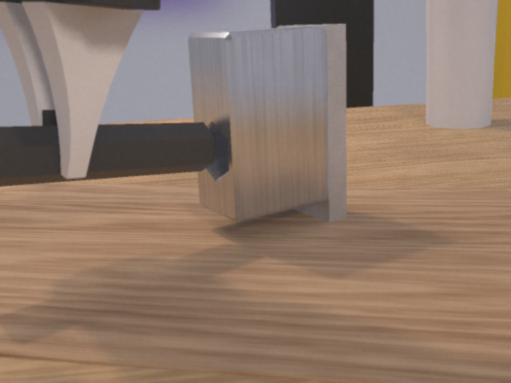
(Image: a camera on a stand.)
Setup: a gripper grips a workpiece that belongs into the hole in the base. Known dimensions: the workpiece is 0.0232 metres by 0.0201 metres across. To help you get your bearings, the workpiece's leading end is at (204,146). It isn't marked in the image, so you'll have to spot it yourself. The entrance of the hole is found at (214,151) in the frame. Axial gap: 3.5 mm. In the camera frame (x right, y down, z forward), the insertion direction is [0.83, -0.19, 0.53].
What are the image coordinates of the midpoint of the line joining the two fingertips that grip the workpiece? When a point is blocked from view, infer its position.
(60,169)

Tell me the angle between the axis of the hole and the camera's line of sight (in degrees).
61°

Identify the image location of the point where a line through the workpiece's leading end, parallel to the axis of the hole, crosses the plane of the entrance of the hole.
(211,145)

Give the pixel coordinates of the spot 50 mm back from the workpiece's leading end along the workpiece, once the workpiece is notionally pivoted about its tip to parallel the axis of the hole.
(101,164)

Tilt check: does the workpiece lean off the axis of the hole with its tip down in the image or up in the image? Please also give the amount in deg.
down, 6°

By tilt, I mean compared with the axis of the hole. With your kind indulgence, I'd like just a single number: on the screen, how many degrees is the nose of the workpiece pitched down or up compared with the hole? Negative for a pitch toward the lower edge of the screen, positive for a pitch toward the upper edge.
-6°

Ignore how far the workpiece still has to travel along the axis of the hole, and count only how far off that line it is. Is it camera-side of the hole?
No.

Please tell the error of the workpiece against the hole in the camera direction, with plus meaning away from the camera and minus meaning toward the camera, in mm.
+1.8 mm

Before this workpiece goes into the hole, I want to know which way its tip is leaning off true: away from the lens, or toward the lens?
Away from the lens

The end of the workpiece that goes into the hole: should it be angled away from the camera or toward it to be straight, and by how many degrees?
Toward the camera, 3°
